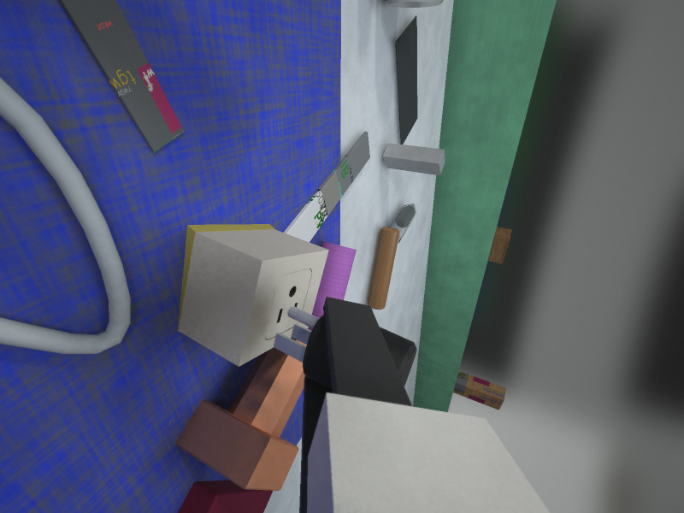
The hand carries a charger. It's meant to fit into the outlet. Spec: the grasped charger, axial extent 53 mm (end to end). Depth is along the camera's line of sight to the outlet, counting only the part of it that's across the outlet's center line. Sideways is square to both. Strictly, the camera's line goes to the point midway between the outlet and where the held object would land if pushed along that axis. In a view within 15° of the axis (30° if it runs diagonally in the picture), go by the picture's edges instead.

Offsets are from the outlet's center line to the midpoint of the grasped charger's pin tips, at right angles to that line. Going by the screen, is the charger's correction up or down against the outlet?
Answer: The correction is up on the screen.

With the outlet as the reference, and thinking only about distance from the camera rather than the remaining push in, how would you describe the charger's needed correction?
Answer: Further from the camera

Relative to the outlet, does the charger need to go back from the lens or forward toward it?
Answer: Back from the lens, 16 mm.

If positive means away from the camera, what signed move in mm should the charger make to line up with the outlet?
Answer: +16 mm
